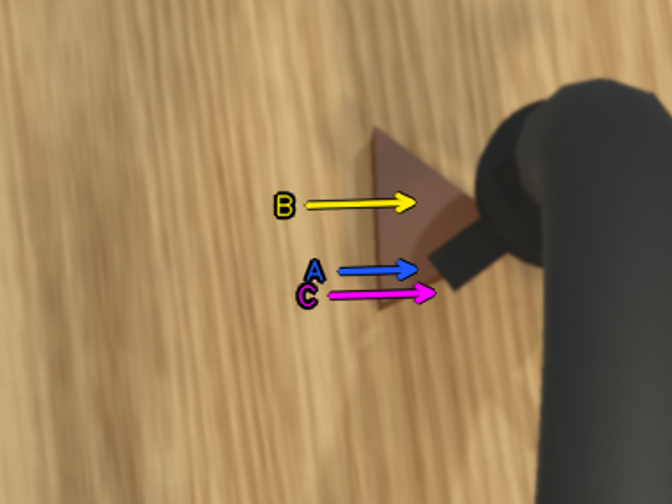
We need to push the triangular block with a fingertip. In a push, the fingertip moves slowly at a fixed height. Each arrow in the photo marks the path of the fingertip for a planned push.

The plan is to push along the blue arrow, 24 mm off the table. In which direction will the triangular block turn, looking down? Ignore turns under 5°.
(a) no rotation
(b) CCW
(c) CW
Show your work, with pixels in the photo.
The push goes from (340, 271) to (413, 269).
In the photo, it goes mostly right.
The center of mass is at (422, 226).
The push's line passes below the center of mass.
Pushing right, below the center of mass, turns it counterclockwise.
Answer: b
